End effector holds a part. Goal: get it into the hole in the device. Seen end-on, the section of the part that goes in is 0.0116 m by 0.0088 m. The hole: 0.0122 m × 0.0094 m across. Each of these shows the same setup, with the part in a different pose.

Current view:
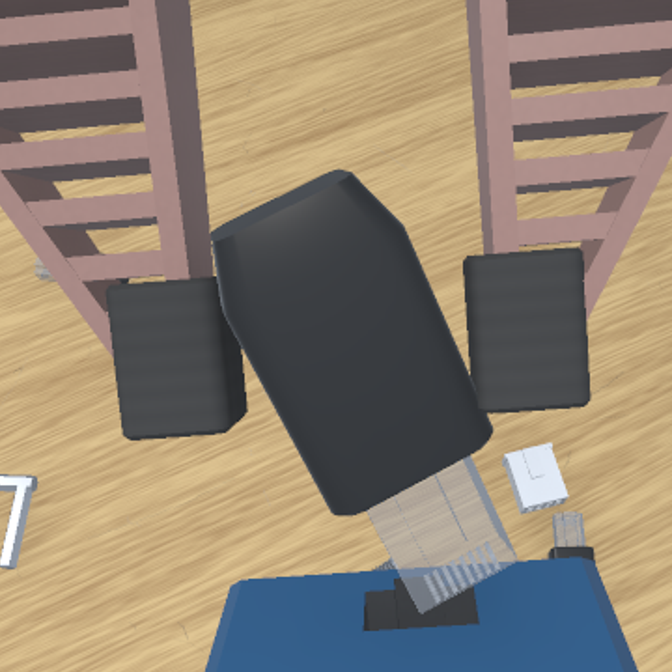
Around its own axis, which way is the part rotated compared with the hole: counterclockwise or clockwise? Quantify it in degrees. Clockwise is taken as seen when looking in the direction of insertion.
counterclockwise, 14°
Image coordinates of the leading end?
(460, 573)
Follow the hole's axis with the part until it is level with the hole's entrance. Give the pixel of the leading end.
(462, 603)

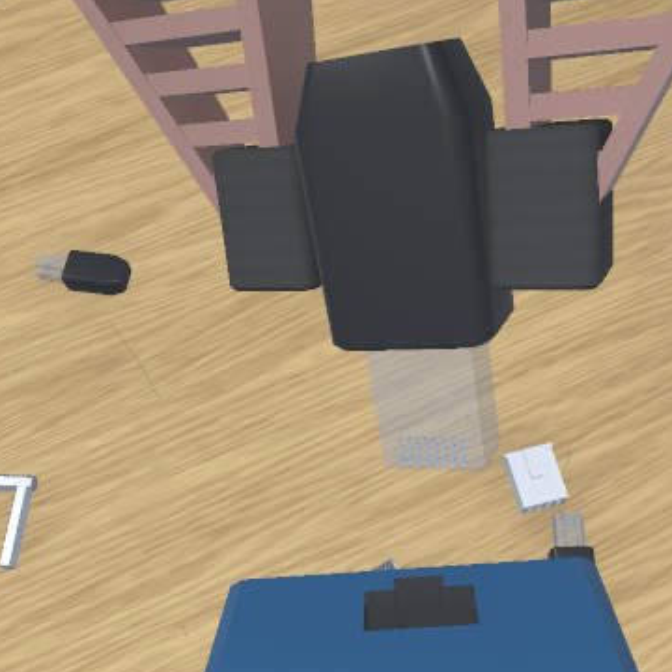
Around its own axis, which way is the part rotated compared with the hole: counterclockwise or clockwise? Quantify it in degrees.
clockwise, 20°
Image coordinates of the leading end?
(443, 456)
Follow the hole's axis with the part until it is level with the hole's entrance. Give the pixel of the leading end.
(450, 560)

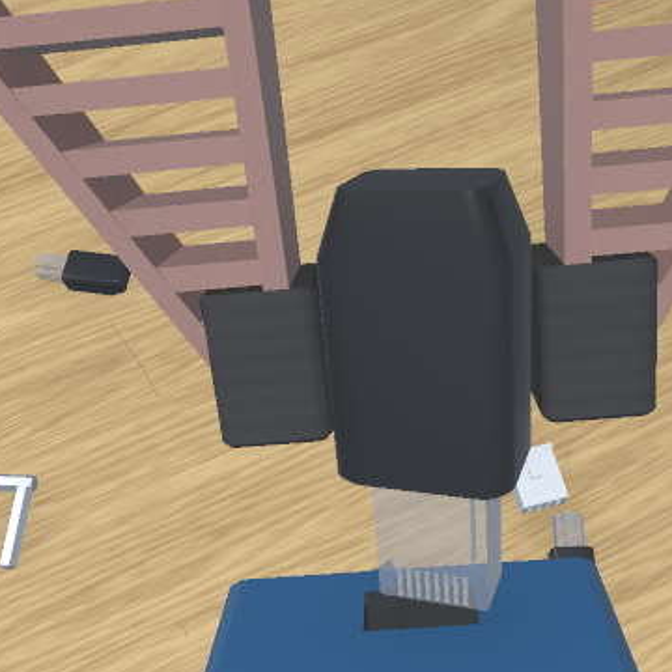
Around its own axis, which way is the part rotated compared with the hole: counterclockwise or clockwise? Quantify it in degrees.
clockwise, 19°
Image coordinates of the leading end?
(441, 584)
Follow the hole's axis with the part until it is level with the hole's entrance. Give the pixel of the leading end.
(443, 606)

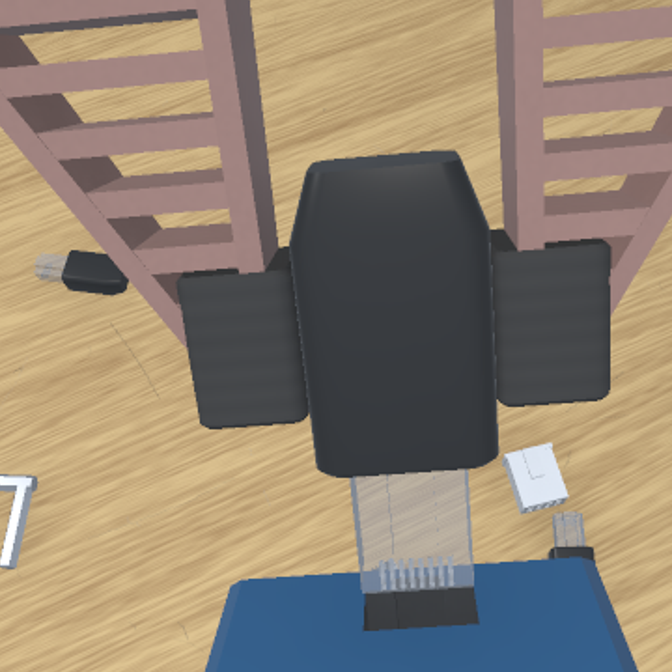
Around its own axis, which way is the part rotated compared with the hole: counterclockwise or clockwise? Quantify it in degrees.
0°
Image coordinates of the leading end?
(417, 573)
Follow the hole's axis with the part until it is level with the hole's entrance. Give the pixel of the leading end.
(420, 607)

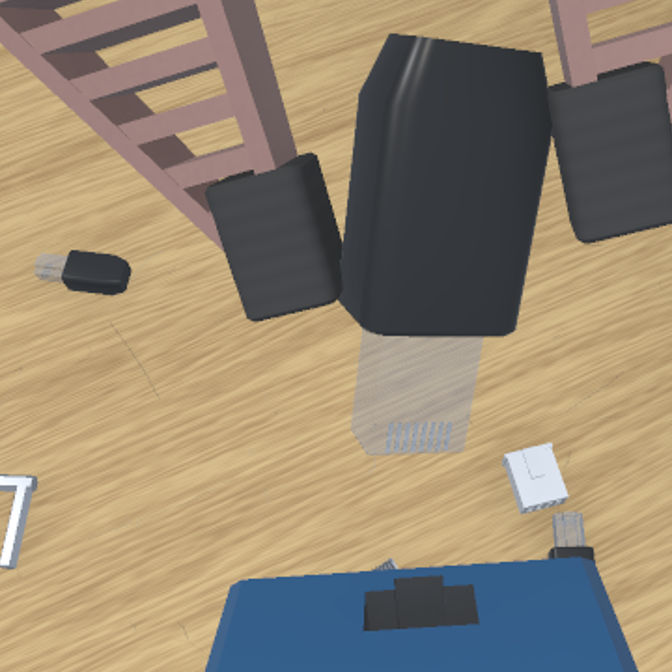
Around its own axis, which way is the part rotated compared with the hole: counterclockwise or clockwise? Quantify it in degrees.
counterclockwise, 19°
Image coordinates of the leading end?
(406, 441)
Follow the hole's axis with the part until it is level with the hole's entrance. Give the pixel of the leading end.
(415, 549)

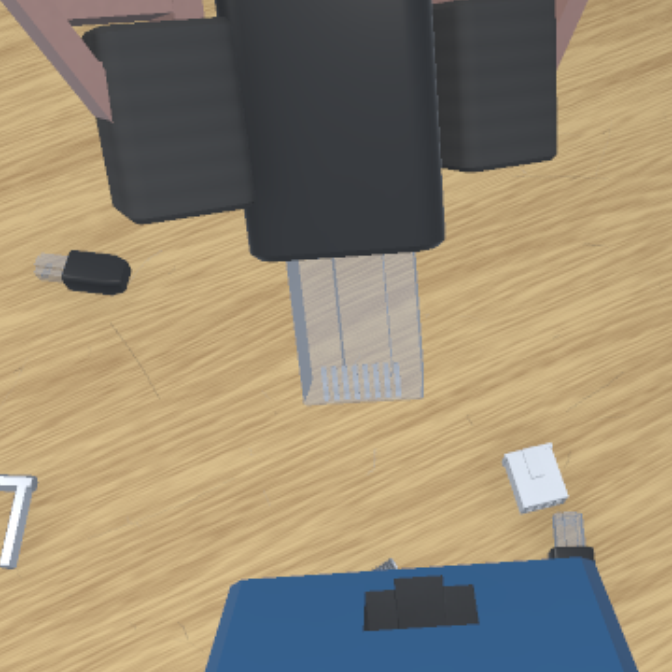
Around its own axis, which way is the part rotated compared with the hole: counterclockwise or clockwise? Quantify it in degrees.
clockwise, 3°
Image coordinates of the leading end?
(365, 390)
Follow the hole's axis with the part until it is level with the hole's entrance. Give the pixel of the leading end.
(386, 601)

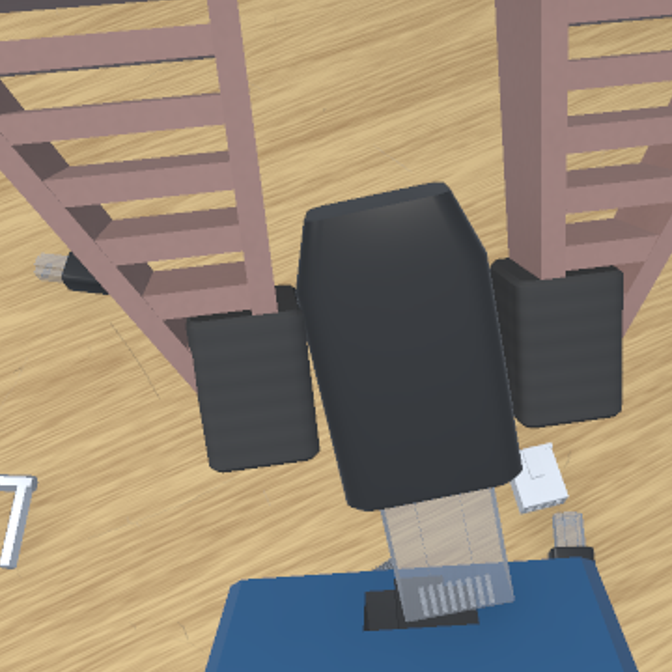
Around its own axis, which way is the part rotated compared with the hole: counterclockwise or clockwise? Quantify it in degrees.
counterclockwise, 3°
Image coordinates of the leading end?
(456, 595)
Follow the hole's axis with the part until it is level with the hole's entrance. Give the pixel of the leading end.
(457, 602)
